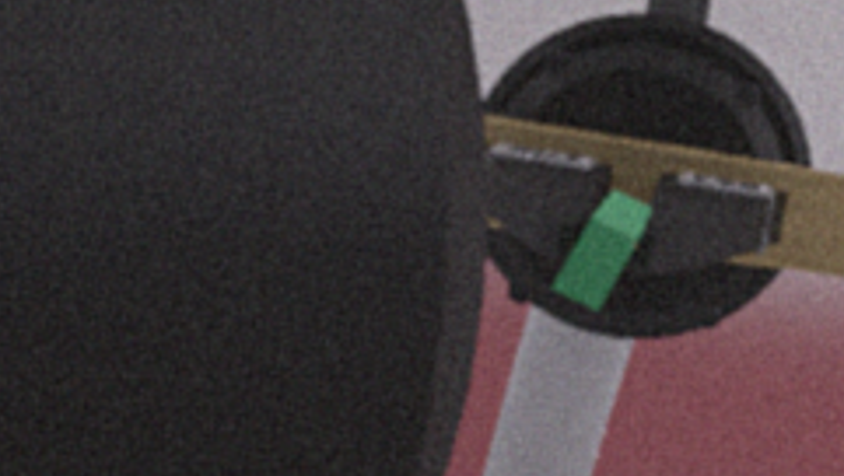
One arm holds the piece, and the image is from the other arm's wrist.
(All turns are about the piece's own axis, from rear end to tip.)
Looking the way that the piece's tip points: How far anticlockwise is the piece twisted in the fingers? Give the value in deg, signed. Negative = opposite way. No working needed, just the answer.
19

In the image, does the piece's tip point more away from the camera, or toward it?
toward

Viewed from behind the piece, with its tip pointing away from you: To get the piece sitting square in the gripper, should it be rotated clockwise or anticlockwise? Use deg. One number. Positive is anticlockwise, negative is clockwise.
-19
